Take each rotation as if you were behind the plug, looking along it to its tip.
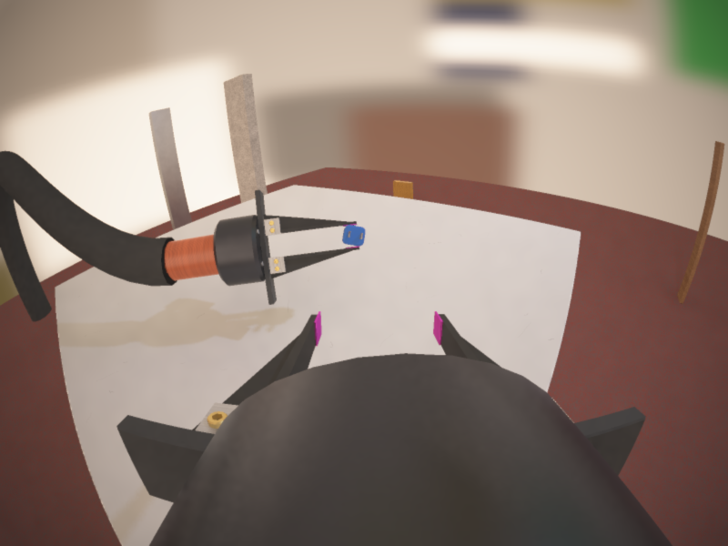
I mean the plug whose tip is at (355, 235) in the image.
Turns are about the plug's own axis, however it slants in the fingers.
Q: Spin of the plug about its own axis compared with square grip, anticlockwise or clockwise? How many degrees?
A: anticlockwise, 16°
